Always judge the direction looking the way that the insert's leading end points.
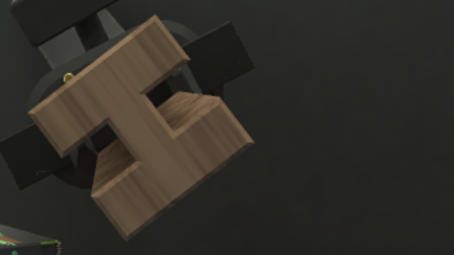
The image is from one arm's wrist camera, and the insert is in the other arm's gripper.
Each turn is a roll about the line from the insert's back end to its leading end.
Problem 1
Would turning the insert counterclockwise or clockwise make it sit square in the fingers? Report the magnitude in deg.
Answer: counterclockwise, 10°
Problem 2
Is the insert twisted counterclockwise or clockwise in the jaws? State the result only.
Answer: clockwise
